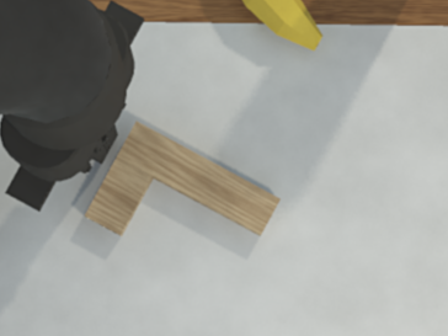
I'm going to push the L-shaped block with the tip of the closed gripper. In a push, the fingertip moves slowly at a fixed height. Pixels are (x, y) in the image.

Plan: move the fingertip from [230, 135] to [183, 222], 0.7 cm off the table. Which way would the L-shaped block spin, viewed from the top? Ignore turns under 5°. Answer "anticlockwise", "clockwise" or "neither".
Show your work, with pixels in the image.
In the image, it goes mostly down.
The center of mass is at [175, 184].
The push's line passes right of the center of mass.
Pushing down, right of the center of mass, turns it clockwise.
Answer: clockwise
